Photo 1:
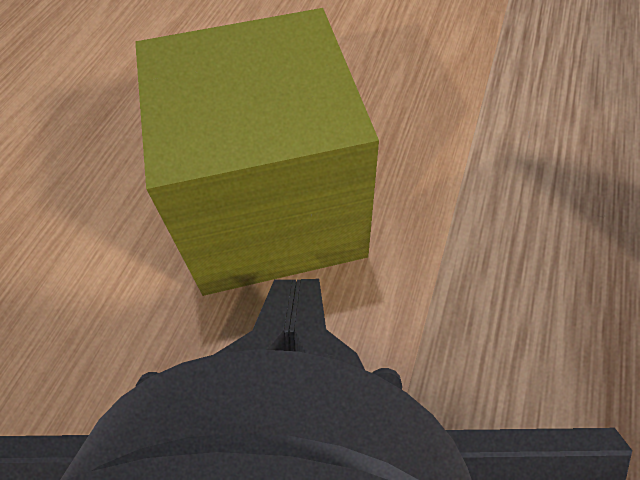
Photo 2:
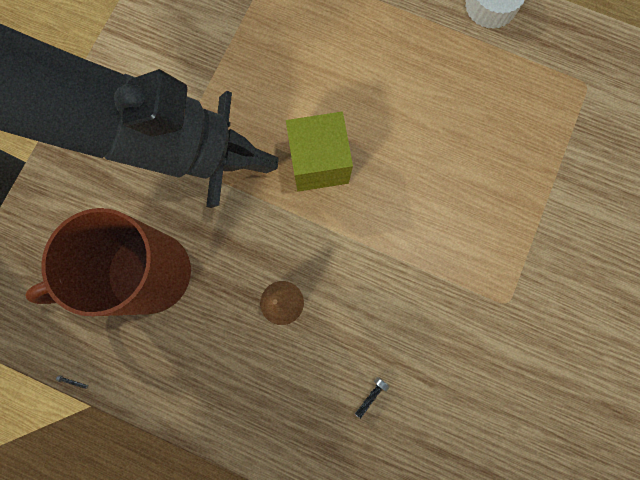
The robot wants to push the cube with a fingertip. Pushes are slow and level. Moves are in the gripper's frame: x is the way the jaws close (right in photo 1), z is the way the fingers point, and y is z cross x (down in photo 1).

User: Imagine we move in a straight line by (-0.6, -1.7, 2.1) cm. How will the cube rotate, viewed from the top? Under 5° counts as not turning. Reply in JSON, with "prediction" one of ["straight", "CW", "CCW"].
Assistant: {"prediction": "straight"}
